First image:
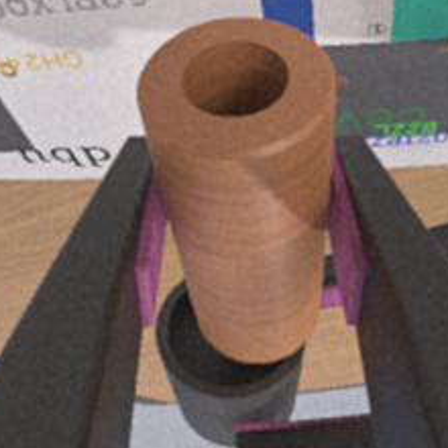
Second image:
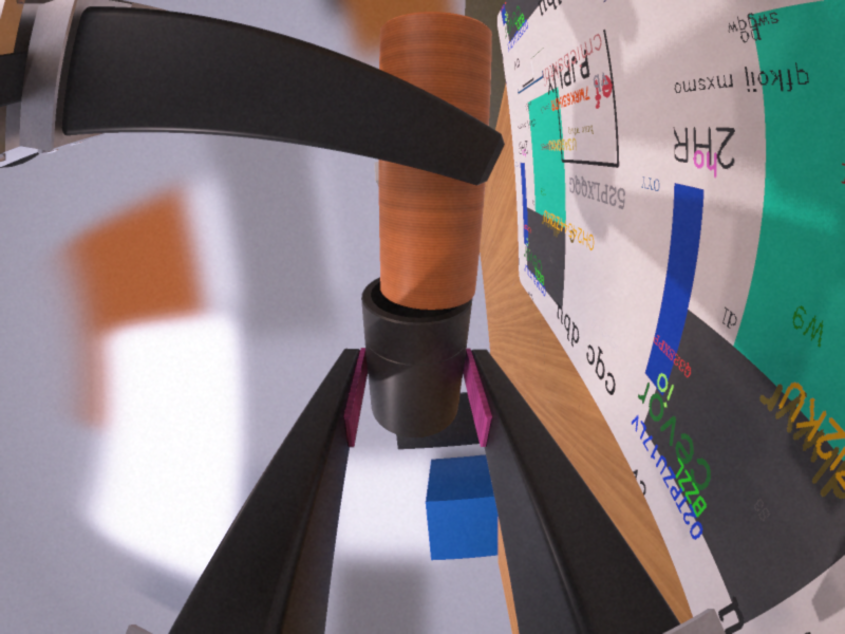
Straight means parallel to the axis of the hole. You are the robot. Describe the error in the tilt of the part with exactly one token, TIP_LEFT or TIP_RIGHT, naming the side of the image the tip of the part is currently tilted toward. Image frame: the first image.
TIP_RIGHT

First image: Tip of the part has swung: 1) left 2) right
2

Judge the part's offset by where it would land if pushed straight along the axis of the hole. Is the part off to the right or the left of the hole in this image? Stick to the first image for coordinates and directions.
The right

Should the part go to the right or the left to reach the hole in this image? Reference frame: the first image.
The left

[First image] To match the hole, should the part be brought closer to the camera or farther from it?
Closer

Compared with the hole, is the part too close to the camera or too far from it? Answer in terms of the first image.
Too far
